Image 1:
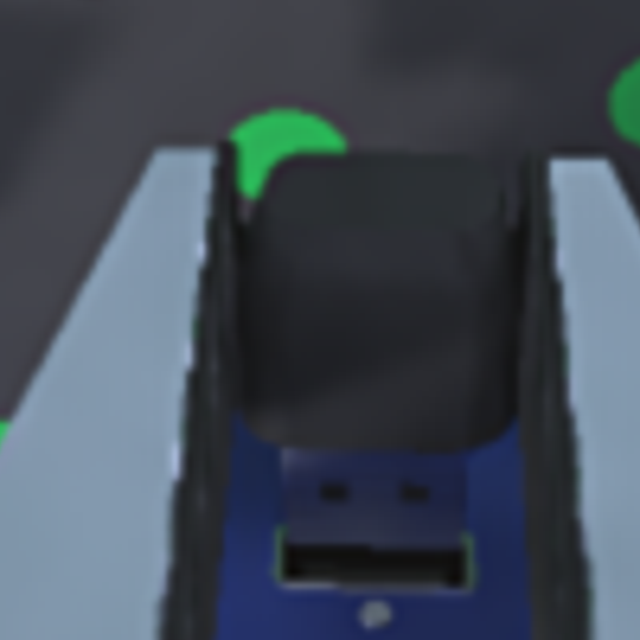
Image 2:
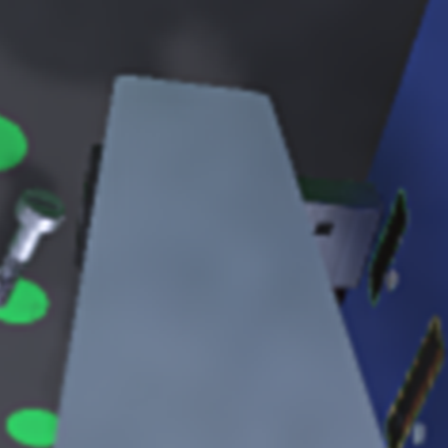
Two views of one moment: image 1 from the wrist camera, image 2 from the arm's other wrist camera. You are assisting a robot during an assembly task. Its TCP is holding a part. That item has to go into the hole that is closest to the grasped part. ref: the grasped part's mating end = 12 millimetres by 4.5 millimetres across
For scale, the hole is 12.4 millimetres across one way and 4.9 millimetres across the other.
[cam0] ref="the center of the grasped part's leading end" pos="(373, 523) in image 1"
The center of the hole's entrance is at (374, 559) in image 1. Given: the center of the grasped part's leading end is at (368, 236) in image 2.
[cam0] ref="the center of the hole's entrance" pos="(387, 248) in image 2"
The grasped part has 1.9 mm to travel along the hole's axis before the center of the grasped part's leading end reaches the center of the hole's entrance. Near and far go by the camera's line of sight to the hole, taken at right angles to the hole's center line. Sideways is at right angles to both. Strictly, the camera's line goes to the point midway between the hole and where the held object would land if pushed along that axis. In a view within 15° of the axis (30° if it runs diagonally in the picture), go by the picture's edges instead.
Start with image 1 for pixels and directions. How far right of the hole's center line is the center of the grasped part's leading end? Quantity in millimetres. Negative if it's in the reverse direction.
-0.3
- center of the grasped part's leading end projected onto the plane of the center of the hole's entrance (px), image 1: (372, 541)
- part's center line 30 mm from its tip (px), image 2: (87, 207)
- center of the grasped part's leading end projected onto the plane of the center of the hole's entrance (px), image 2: (385, 238)
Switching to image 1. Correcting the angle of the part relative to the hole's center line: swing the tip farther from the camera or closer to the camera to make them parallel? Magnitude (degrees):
closer, 1°
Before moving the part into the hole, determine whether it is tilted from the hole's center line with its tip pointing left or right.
right
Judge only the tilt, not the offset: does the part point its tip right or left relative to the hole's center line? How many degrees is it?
right, 3°
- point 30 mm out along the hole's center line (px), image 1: (405, 234)
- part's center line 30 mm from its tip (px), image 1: (381, 196)
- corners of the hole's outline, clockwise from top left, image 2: (401, 190), (407, 220), (373, 304), (369, 273)
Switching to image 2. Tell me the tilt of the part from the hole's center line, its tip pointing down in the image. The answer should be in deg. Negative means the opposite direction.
-2
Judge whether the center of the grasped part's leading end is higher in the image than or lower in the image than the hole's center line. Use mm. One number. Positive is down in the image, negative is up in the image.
-1.0
